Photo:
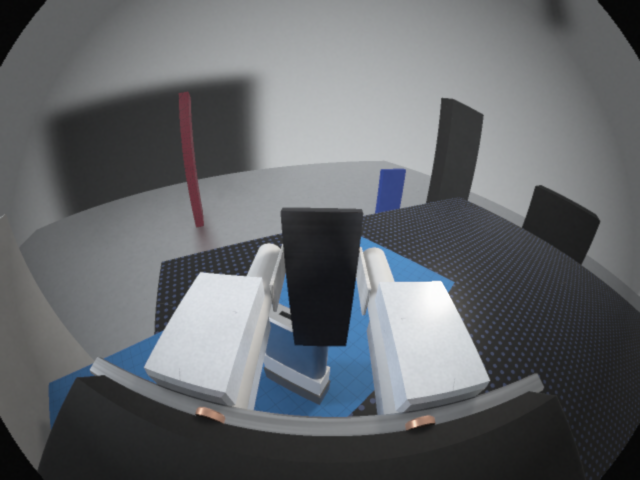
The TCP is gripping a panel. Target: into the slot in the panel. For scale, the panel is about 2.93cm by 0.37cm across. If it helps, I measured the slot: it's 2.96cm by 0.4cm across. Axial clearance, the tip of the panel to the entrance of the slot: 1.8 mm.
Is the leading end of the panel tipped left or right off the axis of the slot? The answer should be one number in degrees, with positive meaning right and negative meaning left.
1
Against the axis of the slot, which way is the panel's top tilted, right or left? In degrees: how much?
Left, 1°
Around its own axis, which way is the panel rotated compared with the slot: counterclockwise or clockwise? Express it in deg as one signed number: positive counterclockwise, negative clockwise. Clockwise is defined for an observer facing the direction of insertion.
26
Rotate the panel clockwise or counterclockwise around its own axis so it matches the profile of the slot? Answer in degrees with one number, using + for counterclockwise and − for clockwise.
-26
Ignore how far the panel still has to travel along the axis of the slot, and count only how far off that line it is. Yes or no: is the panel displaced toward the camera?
Yes
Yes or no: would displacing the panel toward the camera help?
No
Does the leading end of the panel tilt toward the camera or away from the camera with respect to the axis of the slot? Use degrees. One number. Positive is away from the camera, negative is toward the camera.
0
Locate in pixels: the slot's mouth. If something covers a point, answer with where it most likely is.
(299, 321)
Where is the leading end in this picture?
(320, 343)
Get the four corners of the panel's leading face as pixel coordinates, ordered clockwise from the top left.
(295, 340), (345, 341), (346, 346), (294, 345)
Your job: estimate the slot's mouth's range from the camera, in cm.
14.7 cm
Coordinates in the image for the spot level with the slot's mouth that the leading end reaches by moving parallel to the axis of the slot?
(320, 345)
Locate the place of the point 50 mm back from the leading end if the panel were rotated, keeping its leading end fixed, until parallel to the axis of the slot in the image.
(323, 277)
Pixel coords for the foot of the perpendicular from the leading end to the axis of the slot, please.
(299, 319)
